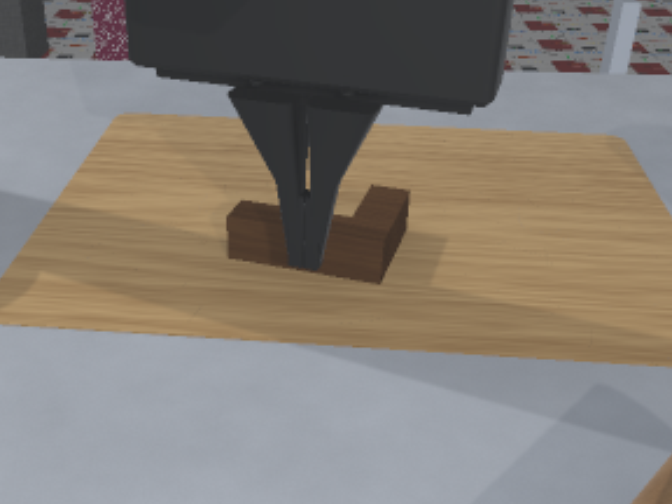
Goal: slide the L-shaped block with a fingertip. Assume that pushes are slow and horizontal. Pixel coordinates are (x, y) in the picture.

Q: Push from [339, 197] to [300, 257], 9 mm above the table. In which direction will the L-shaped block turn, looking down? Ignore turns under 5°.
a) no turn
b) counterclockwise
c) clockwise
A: b

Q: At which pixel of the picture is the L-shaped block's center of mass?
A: [333, 234]
